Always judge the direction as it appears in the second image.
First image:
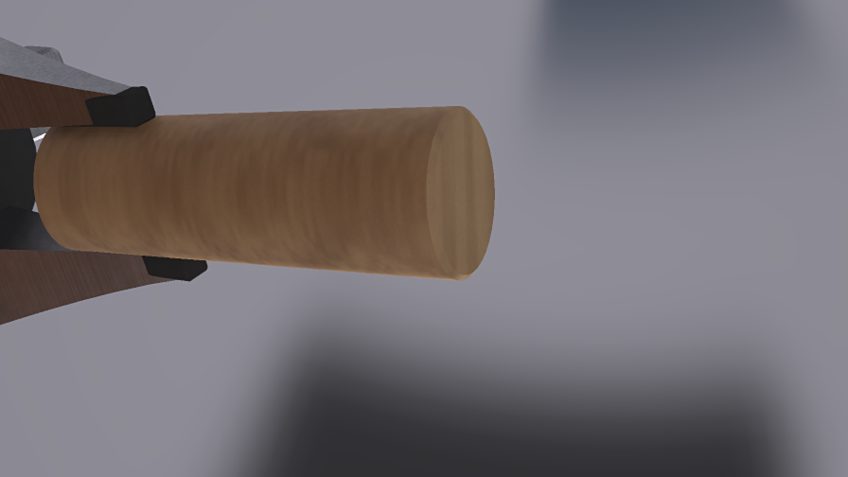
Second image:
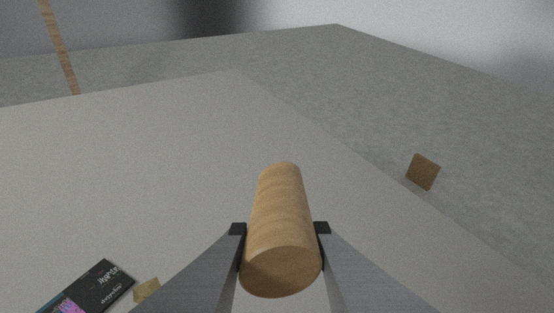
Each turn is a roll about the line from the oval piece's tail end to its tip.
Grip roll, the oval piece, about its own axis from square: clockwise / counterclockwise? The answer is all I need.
counterclockwise
